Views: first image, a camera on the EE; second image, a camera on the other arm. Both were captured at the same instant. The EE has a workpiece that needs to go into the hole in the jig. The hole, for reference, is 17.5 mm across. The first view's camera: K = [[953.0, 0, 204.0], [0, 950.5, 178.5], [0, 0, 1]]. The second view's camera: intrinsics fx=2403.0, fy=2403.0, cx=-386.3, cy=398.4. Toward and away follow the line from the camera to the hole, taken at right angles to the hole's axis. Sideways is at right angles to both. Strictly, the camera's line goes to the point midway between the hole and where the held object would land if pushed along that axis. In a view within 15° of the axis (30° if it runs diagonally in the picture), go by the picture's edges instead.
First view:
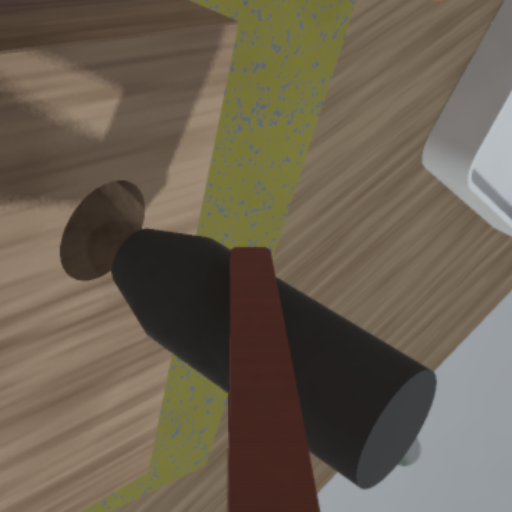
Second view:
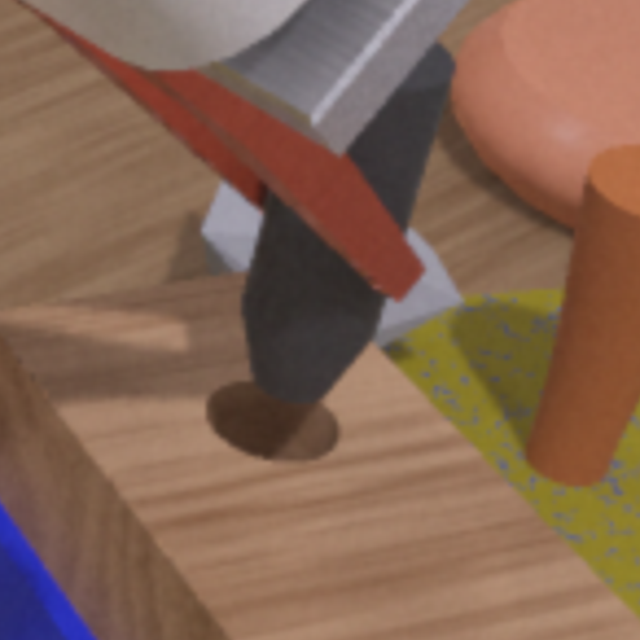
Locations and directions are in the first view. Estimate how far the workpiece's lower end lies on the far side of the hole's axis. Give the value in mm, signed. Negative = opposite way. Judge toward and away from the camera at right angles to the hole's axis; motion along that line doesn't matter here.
1
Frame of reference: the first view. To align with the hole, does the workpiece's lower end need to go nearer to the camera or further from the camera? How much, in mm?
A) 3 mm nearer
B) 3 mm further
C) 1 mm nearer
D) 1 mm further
C
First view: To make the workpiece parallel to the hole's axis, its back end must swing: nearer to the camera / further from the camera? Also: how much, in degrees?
nearer, 0.1°
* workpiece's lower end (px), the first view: (136, 257)
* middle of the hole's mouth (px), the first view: (104, 231)
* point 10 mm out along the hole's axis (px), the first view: (147, 260)
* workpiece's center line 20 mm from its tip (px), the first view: (233, 321)
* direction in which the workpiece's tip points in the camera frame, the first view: [-0.72, -0.40, 0.56]
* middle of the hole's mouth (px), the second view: (272, 420)
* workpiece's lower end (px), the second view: (290, 380)
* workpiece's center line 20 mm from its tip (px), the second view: (326, 250)
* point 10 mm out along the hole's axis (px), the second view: (289, 359)
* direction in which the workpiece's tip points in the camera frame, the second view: [-0.05, 0.80, 0.60]
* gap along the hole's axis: 7 mm
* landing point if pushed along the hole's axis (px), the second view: (278, 425)
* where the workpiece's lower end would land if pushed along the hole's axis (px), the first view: (104, 236)
